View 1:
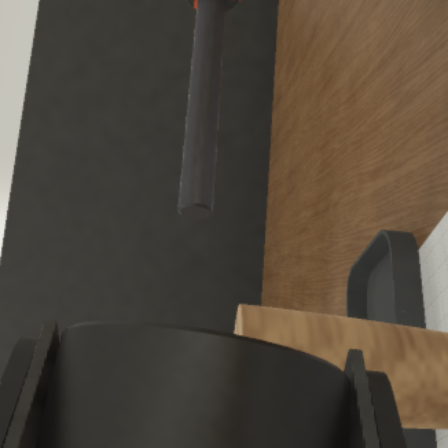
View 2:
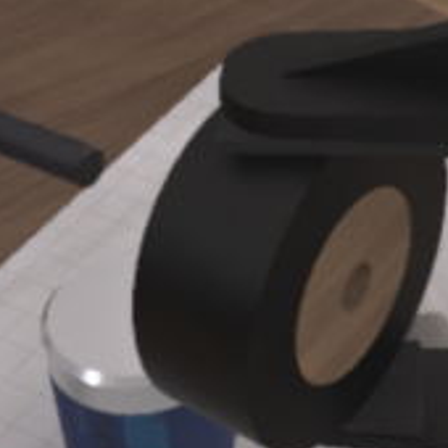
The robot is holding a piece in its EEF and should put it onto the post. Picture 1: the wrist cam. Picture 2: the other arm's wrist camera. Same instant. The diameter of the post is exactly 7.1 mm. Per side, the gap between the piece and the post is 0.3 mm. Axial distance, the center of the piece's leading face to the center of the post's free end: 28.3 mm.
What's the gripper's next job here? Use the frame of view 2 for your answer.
Tilt the piece's rear end 5.3° away from the camera, pivoting on its leading end. Shift the piece 0.0021 m up in the image and 0.0027 m towards the camera. Then guide it straight on.
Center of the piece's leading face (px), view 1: [202, 357]
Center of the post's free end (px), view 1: [195, 212]
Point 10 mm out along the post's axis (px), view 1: [191, 259]
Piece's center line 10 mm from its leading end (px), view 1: [194, 417]
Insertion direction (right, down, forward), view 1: [0.10, -0.84, 0.53]
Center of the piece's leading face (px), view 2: [243, 242]
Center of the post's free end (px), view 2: [92, 168]
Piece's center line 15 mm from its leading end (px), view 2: [328, 276]
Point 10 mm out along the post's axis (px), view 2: [142, 187]
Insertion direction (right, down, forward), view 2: [-0.81, -0.36, 0.46]
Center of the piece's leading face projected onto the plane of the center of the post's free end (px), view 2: [96, 183]
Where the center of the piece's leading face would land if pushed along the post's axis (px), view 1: [211, 213]
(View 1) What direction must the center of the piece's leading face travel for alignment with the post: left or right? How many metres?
Left, 0.0034 m
